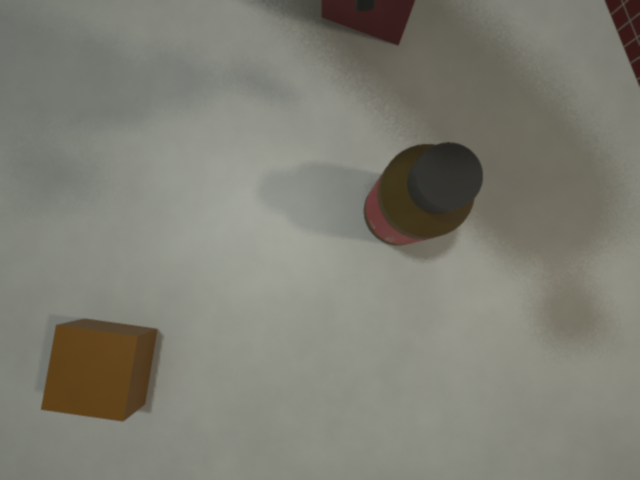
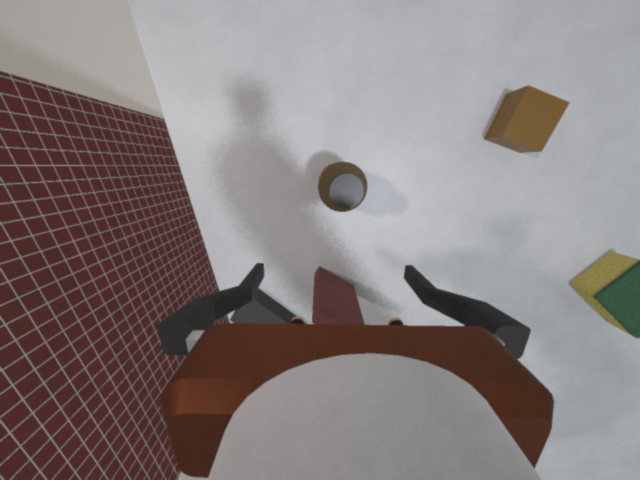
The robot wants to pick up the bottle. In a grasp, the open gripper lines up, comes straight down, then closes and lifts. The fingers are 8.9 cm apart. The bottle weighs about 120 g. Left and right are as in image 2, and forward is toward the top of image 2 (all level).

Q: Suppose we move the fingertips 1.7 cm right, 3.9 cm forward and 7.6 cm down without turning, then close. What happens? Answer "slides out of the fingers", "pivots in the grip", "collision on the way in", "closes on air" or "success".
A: success
